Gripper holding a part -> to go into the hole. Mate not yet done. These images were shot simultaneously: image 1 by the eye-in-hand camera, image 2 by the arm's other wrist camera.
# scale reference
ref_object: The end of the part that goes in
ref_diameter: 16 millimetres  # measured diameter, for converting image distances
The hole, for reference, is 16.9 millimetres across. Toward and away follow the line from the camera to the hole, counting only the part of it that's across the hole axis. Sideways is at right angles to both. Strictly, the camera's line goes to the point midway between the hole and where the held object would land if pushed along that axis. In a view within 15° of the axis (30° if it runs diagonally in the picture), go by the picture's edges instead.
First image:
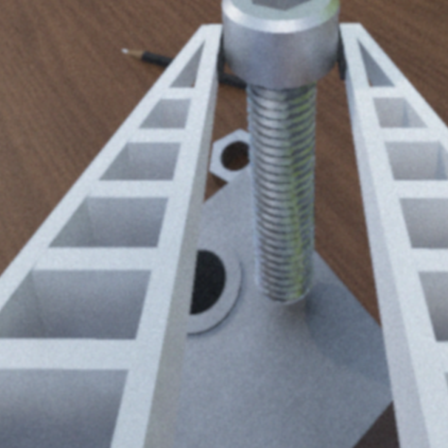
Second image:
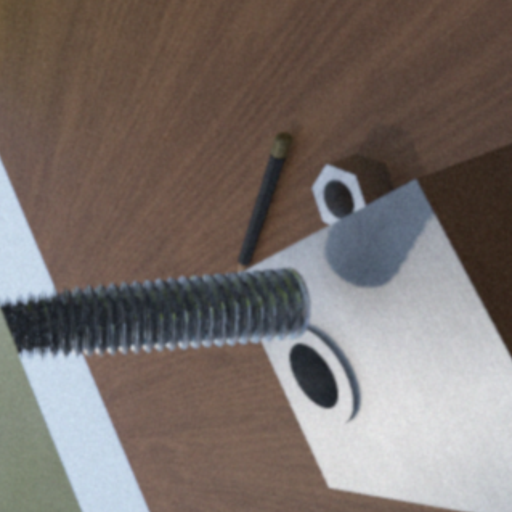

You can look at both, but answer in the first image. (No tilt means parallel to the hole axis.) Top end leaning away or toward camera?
away

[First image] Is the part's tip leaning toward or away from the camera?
It's leaning toward the camera.

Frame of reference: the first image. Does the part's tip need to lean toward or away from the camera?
It needs to lean away from the camera.

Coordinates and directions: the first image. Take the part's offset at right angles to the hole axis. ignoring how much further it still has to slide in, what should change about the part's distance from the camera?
make it farther

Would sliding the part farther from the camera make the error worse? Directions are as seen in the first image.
No

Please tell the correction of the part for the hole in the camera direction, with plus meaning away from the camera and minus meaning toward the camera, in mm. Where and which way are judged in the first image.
+16.2 mm

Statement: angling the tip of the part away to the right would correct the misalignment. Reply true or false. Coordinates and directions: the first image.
true

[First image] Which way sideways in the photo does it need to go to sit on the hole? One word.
left

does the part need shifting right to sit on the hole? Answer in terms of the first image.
no
